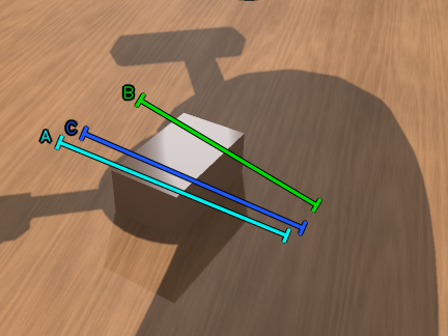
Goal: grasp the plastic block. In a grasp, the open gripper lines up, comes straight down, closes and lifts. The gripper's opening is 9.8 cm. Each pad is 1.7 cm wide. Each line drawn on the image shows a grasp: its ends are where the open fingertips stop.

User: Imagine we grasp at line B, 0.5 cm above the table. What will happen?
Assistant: It slips out as the fingers close.
